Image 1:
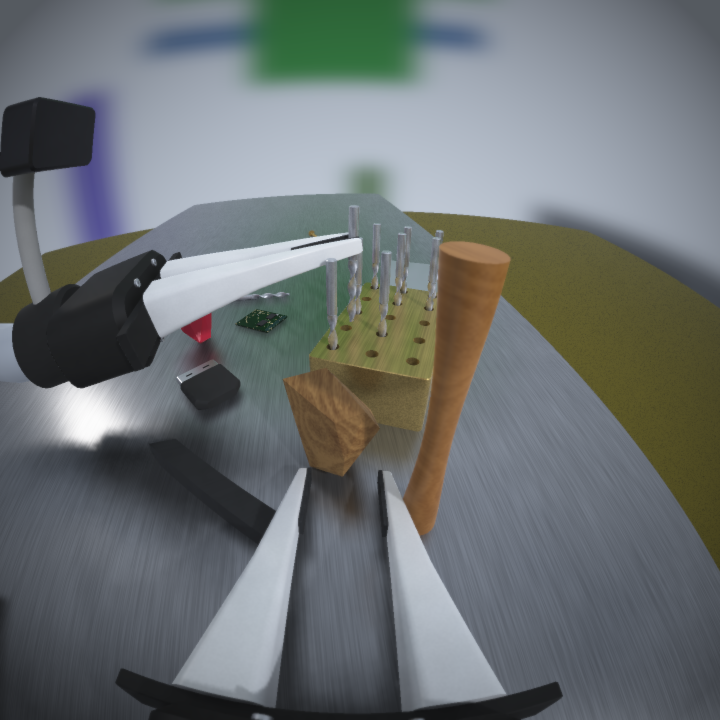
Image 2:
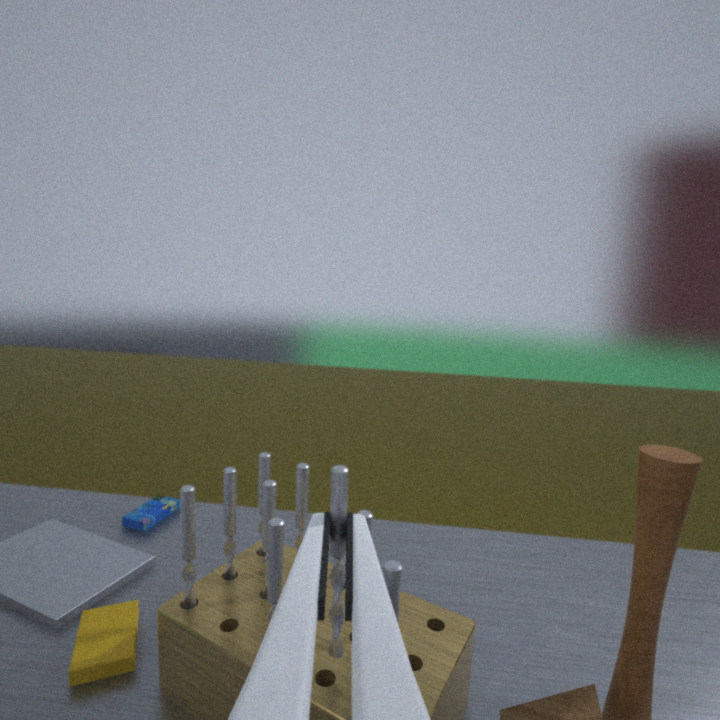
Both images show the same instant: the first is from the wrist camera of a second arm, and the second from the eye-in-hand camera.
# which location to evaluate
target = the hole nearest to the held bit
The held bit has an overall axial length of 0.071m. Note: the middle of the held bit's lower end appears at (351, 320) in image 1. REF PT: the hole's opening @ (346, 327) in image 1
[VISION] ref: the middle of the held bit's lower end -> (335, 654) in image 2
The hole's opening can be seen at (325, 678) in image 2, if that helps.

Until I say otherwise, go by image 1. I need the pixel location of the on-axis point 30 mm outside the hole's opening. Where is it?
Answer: (346, 284)
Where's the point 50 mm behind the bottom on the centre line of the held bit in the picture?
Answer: (353, 242)
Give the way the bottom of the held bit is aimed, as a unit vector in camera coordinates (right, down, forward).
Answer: [-0.03, 0.83, 0.55]
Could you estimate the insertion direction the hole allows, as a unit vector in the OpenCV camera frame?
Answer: [-0.02, 0.82, 0.57]
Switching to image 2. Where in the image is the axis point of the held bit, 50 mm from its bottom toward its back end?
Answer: (338, 526)
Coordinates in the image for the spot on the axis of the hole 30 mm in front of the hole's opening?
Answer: (328, 602)
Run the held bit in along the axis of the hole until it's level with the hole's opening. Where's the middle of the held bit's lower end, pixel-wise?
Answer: (334, 671)
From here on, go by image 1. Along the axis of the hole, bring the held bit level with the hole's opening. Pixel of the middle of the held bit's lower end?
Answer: (351, 329)
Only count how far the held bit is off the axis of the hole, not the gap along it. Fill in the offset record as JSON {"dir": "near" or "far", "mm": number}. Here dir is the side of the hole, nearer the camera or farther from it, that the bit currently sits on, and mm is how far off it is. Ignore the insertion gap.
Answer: {"dir": "near", "mm": 2.6}
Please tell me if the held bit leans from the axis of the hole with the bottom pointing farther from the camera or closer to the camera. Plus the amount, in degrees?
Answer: Closer, 1.1 deg
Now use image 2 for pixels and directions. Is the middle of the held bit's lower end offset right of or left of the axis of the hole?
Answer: Right
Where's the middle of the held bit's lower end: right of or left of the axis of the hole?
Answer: Right
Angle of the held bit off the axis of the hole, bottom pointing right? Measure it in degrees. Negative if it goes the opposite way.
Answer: +0.9
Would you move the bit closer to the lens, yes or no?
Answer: Yes
